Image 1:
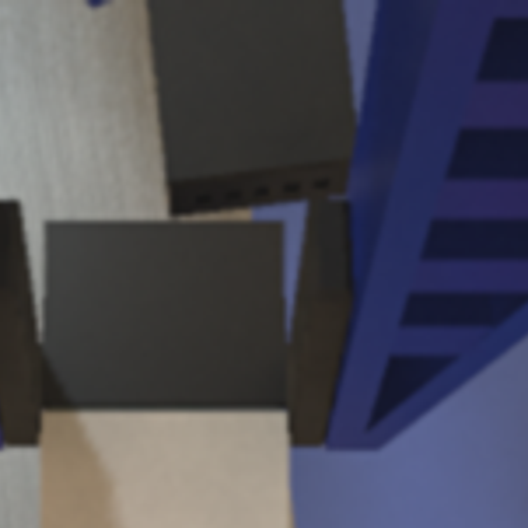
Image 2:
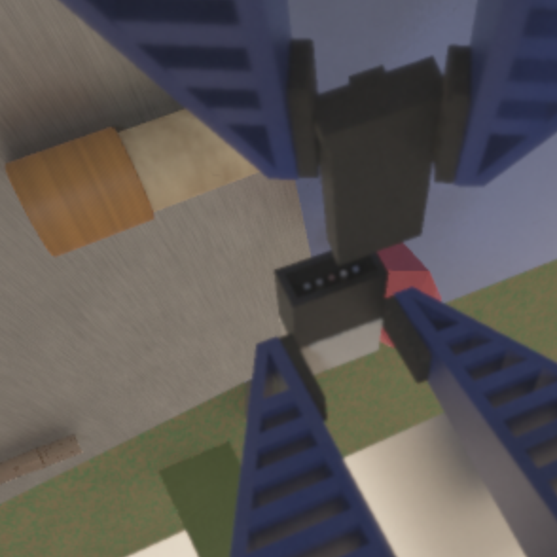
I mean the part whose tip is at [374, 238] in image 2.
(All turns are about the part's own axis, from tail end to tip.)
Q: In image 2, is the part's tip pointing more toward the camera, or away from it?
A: Away
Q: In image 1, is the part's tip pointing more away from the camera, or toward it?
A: Toward
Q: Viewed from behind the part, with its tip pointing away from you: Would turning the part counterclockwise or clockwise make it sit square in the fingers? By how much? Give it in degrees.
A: Clockwise, 24 deg
